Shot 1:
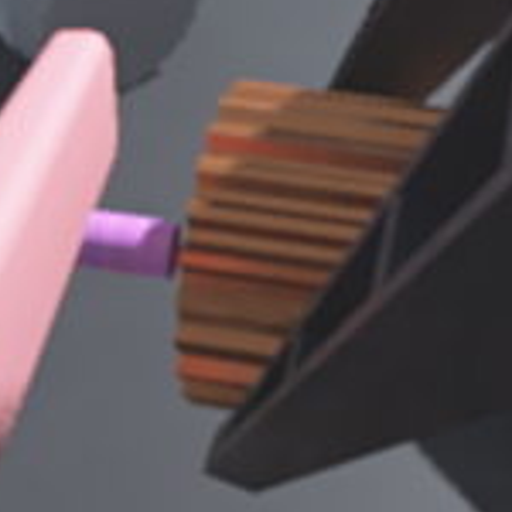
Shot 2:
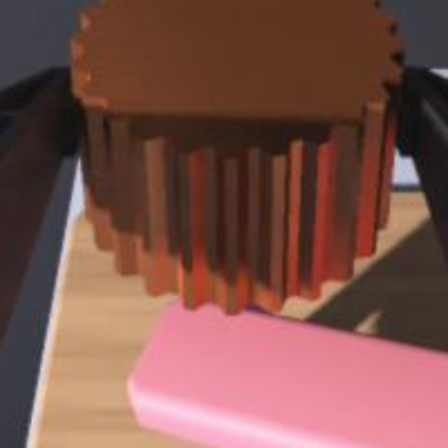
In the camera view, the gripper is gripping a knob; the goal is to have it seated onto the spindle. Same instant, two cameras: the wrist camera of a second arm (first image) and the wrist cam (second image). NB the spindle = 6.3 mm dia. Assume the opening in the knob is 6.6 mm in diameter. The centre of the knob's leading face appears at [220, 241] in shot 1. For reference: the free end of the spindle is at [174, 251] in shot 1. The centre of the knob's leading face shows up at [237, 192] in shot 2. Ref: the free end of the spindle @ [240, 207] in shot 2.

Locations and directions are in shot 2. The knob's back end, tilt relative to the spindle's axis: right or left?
right
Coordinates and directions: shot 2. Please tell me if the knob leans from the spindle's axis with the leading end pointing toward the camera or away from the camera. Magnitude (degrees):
away, 1°
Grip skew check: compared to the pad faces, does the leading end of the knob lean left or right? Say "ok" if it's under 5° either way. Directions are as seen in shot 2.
ok
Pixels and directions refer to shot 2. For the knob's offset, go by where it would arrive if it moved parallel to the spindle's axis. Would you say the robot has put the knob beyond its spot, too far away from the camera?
No
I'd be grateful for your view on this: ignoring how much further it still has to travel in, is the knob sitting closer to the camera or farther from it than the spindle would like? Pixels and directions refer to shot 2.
closer
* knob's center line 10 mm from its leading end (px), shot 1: [310, 254]
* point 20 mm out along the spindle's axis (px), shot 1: [353, 275]
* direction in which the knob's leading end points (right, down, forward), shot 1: [-0.98, -0.13, 0.12]
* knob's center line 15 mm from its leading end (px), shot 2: [237, 95]
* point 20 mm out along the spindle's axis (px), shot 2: [235, 78]
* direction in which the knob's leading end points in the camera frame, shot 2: [0.00, 0.83, 0.56]
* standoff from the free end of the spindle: 5.2 mm
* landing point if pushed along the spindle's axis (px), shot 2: [238, 223]
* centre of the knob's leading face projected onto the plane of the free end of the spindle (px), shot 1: [173, 234]
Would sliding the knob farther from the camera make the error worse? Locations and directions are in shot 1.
No
